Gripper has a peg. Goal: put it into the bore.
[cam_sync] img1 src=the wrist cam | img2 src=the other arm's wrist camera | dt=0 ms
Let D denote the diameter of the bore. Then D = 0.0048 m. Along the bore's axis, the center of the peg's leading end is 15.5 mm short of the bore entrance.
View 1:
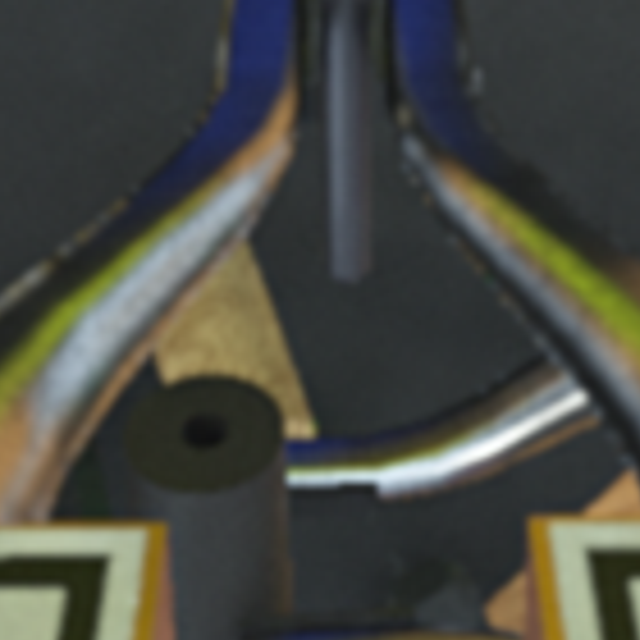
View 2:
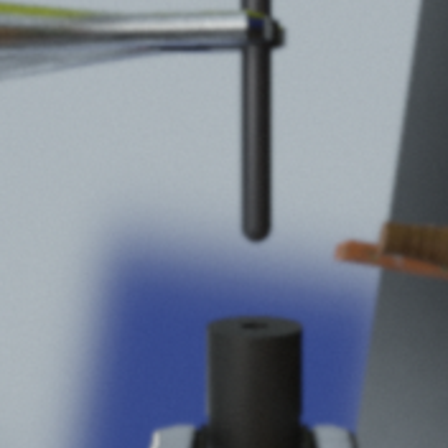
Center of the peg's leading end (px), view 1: x=346, y=277
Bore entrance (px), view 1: x=205, y=430
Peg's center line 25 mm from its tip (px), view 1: x=345, y=53
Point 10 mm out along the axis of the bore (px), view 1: x=201, y=348
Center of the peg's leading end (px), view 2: x=256, y=242
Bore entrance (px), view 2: x=254, y=325
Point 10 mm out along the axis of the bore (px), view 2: x=254, y=265
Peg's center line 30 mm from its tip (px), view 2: x=256, y=29
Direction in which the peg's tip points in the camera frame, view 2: [0.00, 0.99, 0.16]
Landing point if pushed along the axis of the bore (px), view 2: x=256, y=347
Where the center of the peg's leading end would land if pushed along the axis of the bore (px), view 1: x=347, y=405

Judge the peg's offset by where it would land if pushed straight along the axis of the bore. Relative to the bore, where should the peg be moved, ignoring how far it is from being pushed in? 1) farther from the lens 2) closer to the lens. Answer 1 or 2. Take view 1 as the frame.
2

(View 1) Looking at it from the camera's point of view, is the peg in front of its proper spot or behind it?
behind
